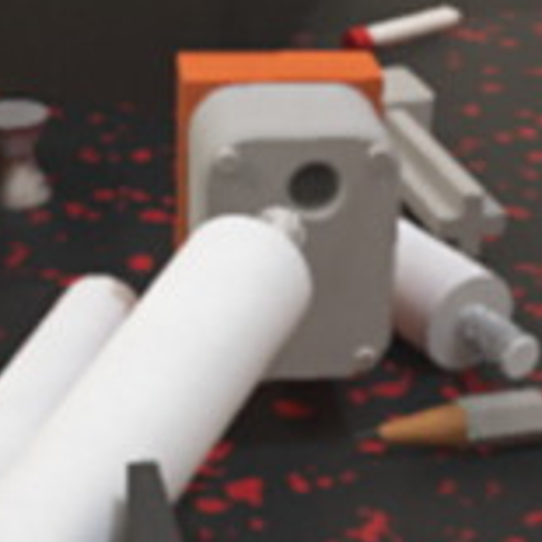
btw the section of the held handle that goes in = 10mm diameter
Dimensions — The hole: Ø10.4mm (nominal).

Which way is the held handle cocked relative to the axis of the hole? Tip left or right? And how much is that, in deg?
27° right
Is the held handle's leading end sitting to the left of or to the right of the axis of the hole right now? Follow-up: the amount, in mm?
9 mm left
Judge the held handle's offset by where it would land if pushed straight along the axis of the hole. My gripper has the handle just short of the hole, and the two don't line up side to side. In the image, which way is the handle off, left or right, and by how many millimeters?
Left, 9 mm
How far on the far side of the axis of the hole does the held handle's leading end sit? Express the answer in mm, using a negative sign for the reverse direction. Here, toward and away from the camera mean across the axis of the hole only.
+1
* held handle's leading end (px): (280, 230)
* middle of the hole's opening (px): (315, 190)
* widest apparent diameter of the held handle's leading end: 50 px
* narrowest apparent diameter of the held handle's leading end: 41 px
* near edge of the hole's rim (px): (307, 167)
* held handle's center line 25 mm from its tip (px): (232, 295)
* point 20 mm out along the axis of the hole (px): (333, 234)
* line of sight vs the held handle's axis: 34°
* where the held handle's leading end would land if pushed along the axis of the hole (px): (273, 208)
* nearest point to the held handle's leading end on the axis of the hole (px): (323, 211)
